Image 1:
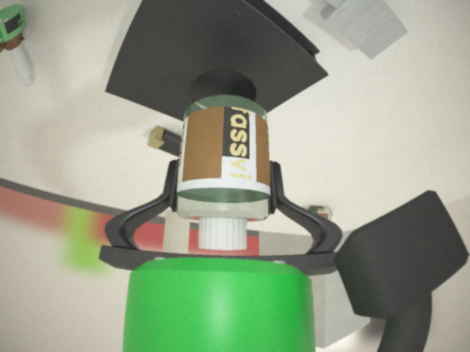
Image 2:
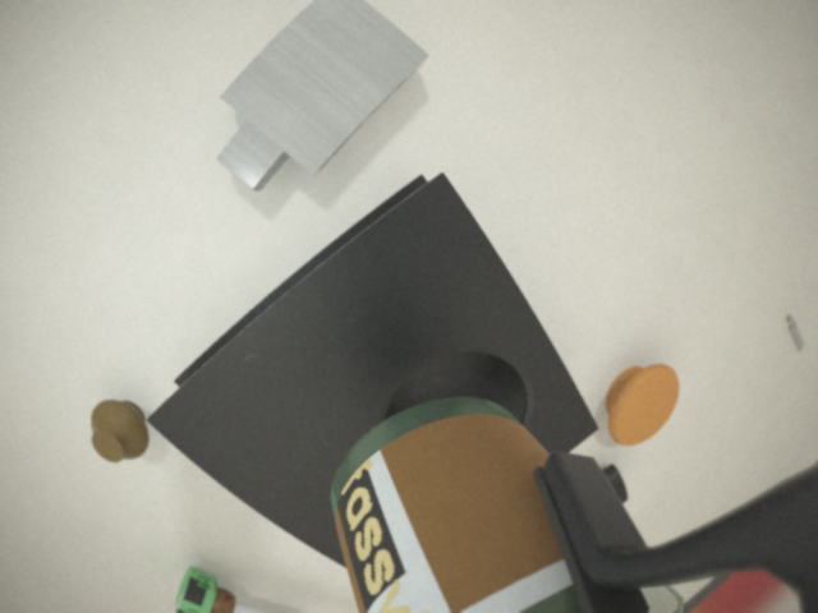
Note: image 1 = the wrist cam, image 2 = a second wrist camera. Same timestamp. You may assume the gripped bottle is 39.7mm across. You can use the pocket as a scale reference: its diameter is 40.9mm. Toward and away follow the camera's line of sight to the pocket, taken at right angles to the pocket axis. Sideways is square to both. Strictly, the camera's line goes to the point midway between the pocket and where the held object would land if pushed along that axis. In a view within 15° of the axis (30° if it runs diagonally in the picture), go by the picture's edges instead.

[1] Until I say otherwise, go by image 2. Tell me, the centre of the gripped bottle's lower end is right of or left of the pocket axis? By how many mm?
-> Left, 11.0 mm

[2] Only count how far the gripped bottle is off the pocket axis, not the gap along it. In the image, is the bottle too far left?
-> Yes

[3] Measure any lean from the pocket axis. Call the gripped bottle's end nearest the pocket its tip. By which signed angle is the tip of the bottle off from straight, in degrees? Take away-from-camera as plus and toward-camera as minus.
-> -4.4°

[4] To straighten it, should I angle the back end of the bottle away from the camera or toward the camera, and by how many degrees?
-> Toward the camera, 4.4 degrees

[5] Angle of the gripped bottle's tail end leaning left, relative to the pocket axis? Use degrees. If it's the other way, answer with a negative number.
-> -6.9

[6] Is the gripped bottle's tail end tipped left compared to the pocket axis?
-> No

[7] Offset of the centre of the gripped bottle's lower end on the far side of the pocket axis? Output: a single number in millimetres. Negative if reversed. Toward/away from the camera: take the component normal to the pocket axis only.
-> -12.3

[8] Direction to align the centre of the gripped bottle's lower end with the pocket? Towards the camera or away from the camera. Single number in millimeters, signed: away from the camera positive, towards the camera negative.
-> 12.3
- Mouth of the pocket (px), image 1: (222, 96)
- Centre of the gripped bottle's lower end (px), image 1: (226, 115)
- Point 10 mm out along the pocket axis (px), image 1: (222, 108)
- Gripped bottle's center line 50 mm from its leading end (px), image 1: (222, 222)
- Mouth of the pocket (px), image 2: (460, 421)
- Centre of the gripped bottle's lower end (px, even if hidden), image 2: (430, 476)
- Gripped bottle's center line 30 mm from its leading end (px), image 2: (501, 602)
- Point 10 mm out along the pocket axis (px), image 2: (471, 443)
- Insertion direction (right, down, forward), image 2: [-0.17, -0.31, 0.94]
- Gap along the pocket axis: 27.9 mm
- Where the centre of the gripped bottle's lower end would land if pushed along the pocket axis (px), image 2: (407, 402)
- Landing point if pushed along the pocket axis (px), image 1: (228, 77)
